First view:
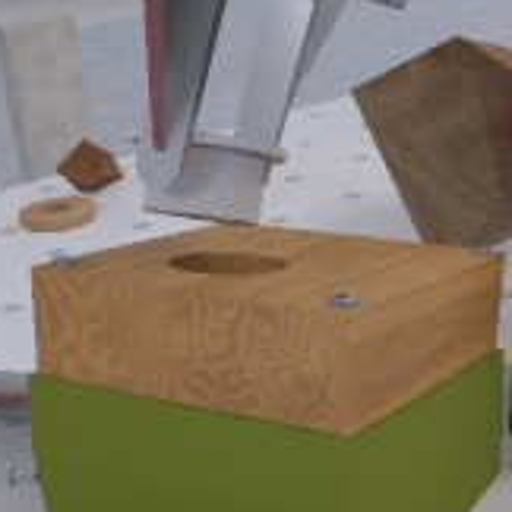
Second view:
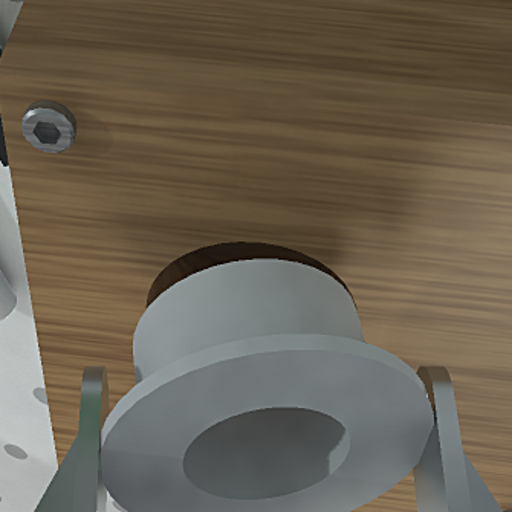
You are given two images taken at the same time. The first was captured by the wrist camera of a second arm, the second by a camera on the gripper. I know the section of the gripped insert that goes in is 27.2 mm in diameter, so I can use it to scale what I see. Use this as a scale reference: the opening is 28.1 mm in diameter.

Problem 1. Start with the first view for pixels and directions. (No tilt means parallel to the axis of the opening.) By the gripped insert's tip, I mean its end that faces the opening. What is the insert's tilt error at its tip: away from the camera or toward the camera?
The tip is off by 11.2° toward the camera.
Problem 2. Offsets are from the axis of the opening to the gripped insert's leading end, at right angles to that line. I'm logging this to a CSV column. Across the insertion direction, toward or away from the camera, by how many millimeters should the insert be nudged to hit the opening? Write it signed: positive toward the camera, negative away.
4
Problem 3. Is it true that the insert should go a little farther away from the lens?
No
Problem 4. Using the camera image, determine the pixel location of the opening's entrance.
[228, 263]
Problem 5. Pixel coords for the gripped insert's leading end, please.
[200, 217]
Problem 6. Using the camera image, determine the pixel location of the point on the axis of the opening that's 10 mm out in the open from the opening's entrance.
[228, 219]
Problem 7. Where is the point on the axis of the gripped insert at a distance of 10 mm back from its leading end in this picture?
[205, 172]
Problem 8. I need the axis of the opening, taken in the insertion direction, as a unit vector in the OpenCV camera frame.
[-0.02, 0.91, 0.42]
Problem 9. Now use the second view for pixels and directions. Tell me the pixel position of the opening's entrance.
[250, 319]
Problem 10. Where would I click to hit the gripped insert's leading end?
[245, 340]
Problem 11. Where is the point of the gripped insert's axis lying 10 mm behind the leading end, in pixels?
[257, 407]
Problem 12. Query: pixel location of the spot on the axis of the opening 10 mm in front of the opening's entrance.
[243, 378]
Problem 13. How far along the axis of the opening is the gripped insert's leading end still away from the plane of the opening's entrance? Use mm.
10 mm
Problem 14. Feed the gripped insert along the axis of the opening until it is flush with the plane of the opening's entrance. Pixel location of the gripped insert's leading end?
[251, 281]
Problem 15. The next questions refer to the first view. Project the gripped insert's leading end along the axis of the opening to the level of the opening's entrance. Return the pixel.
[201, 259]
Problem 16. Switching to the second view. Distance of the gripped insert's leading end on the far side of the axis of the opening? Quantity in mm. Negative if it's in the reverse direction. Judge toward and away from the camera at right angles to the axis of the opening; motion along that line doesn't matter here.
-7
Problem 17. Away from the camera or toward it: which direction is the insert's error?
Toward the camera.
